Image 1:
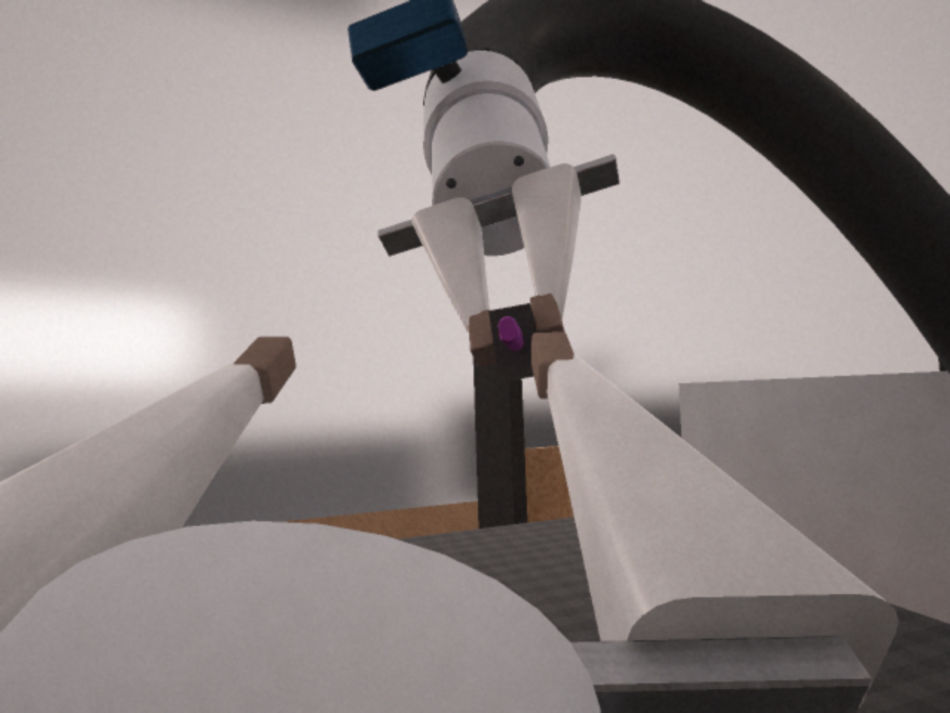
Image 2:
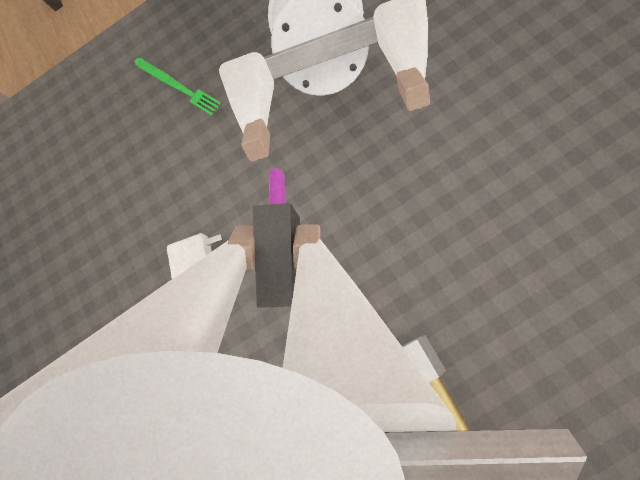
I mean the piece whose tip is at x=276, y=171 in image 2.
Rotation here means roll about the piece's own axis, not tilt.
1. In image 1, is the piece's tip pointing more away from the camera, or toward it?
toward

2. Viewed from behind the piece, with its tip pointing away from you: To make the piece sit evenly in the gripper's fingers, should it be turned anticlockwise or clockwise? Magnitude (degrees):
5 deg clockwise

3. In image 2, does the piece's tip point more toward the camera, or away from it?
away
